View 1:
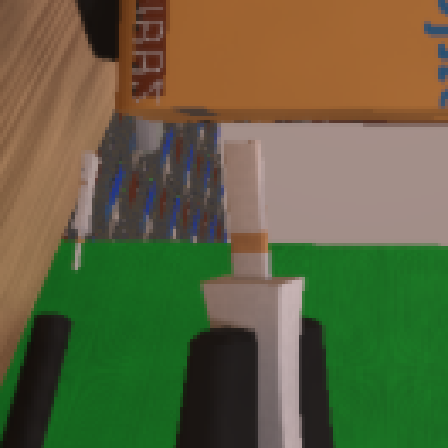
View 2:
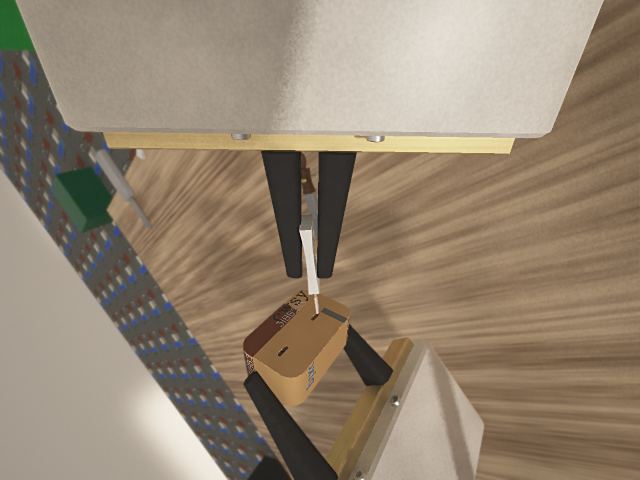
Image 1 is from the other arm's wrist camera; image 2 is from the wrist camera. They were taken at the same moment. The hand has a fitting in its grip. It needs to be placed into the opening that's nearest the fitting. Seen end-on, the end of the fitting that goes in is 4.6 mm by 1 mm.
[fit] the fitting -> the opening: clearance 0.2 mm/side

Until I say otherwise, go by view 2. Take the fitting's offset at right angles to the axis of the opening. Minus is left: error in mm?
1 mm
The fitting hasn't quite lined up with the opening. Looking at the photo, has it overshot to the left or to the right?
It has overshot to the right.
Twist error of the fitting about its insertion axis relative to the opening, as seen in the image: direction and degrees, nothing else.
counterclockwise 33.2°
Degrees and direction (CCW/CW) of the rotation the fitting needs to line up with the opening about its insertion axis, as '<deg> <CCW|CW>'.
33.2 CW
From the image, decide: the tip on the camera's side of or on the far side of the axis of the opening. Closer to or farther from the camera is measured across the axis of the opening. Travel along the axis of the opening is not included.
far side
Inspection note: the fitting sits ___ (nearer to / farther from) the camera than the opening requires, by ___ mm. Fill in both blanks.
Farther from, 1 mm
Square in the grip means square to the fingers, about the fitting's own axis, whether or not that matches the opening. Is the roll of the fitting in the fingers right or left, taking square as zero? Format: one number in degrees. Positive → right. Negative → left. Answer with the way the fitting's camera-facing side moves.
+0.1
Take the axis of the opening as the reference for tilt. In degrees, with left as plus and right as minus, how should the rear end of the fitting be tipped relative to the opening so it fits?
-6.0°
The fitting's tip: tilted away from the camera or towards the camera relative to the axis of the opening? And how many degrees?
away, 2.3°
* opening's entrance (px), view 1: (255, 116)
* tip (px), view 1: (241, 141)
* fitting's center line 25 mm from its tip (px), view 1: (260, 398)
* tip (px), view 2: (317, 310)
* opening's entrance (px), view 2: (315, 316)
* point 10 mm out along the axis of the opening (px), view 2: (315, 297)
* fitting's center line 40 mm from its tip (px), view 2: (306, 224)
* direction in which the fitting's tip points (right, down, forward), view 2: [0.09, 0.82, 0.56]
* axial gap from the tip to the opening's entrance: 3 mm
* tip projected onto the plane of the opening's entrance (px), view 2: (317, 314)
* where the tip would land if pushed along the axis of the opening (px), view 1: (242, 116)
